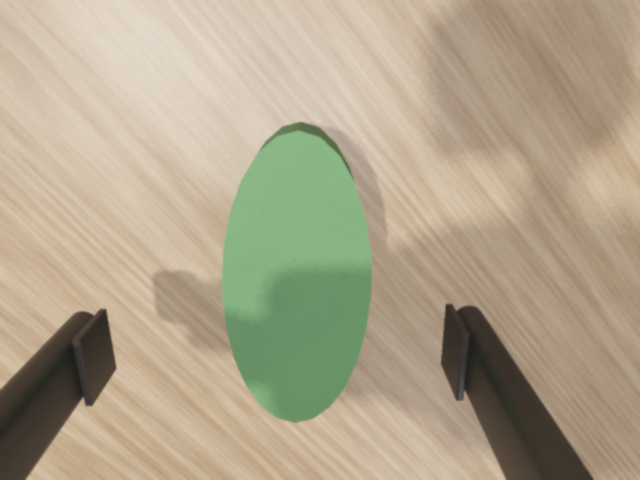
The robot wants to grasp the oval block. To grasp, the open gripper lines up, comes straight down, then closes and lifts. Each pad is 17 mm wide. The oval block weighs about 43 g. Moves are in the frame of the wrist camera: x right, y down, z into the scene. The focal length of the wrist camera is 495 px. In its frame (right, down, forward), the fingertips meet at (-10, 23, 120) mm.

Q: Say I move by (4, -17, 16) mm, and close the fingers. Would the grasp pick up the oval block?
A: Yes.

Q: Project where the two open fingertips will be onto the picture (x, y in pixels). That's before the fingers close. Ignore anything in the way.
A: (152, 264) and (442, 260)

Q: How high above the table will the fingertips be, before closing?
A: 8 mm
